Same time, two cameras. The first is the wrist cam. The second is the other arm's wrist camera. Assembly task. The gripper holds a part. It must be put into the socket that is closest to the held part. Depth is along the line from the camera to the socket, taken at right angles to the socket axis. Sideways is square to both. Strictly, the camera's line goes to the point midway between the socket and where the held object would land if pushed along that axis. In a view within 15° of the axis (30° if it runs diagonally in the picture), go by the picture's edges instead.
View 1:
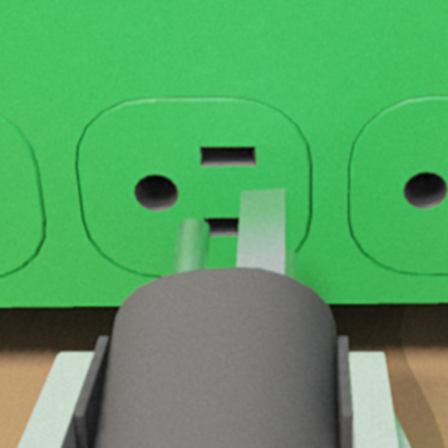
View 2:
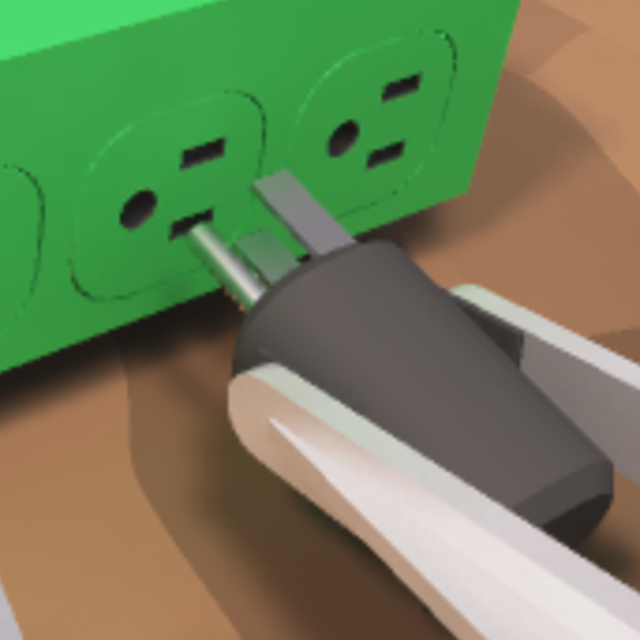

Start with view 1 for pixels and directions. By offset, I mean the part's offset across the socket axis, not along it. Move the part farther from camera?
No

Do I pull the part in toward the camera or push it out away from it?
Pull it in toward the camera, 1 mm.

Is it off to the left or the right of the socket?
right

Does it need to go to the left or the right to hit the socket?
left

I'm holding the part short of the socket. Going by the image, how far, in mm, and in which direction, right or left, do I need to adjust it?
6 mm, left

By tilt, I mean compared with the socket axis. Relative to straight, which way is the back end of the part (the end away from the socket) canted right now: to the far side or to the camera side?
Far side

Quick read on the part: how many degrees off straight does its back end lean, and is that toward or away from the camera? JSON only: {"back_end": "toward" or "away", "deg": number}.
{"back_end": "away", "deg": 11.2}

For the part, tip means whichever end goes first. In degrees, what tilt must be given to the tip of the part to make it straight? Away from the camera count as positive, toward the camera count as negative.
+11.2°

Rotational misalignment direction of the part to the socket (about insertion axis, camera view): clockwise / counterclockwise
counterclockwise

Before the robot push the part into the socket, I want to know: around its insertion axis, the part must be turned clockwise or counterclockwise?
Clockwise
